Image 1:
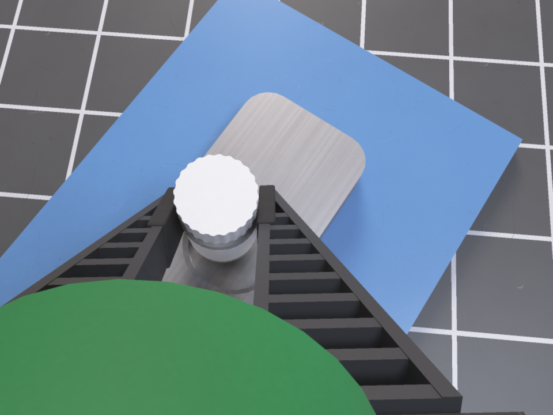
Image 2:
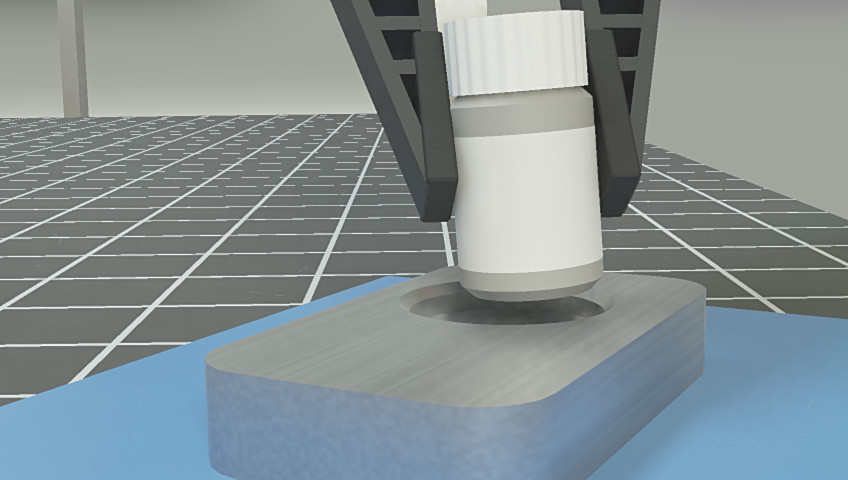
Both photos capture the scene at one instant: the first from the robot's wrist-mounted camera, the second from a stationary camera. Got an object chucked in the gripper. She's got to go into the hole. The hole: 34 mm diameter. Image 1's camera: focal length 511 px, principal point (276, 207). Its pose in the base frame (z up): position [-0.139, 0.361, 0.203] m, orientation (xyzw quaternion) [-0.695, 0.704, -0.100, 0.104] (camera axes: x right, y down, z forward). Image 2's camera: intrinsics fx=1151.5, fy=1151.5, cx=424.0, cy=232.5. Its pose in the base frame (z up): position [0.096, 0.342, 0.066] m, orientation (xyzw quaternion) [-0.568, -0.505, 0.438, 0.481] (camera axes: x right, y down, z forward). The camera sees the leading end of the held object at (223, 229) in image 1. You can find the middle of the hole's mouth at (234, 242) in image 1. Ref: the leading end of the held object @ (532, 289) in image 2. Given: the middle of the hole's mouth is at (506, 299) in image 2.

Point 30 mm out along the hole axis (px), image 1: (225, 220)
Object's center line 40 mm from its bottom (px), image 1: (217, 199)
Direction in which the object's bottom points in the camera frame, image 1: [-0.06, 0.25, 0.97]
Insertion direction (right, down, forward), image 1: [0.01, 0.29, 0.96]
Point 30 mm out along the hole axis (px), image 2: (506, 127)
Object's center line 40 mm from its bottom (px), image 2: (515, 53)
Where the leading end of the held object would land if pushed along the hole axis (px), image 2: (532, 304)
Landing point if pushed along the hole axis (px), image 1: (224, 231)

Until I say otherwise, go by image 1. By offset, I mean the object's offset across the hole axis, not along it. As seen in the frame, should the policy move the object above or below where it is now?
Below

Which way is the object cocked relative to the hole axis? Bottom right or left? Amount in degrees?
Left, 4°

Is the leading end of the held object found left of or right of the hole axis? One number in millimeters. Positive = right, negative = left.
-3.8

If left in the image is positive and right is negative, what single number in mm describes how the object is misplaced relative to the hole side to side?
+3.8 mm

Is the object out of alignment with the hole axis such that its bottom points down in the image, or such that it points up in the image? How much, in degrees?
Up, 2°
